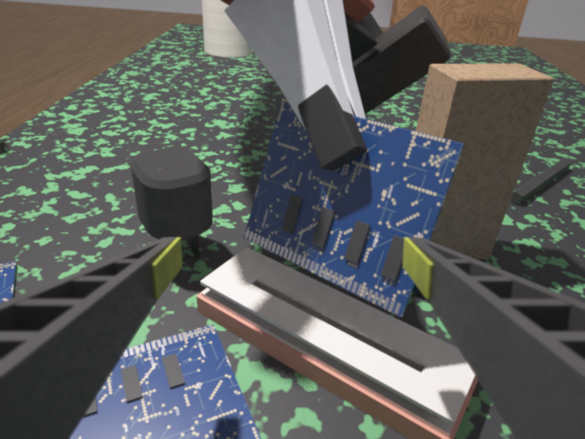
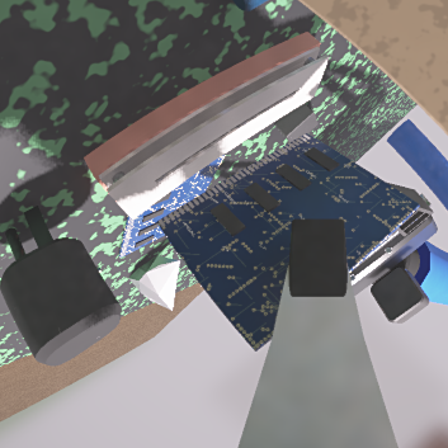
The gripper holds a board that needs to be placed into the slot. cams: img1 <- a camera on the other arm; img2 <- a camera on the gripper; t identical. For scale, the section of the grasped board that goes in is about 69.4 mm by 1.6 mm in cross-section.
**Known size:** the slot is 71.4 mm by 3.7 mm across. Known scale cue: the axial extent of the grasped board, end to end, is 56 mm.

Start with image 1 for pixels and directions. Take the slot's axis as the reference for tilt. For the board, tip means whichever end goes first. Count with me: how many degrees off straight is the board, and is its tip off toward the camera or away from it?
23 degrees, toward the camera.

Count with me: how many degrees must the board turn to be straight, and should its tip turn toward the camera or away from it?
23 degrees, away from the camera.

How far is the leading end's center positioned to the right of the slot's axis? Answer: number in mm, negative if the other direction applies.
-7.8

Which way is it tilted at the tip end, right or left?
left

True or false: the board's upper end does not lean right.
false

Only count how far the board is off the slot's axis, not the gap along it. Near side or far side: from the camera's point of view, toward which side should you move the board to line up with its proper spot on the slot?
Near side

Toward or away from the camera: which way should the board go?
Toward the camera

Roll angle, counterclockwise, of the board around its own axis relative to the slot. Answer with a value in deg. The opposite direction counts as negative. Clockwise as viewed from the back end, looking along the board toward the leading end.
-6
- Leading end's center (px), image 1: (314, 273)
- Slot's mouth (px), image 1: (330, 319)
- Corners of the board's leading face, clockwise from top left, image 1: (245, 239), (248, 239), (399, 314), (397, 315)
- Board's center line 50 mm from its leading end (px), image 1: (357, 136)
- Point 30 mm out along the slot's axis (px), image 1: (339, 253)
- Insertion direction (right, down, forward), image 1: [-0.05, 0.84, 0.54]
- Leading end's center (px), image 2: (237, 173)
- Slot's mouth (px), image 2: (231, 132)
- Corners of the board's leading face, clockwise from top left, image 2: (159, 219), (304, 134), (304, 137), (161, 222)
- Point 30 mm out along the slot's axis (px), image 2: (280, 187)
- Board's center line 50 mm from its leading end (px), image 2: (336, 257)
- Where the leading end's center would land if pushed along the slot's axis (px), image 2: (212, 143)
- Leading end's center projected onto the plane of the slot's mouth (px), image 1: (310, 306)
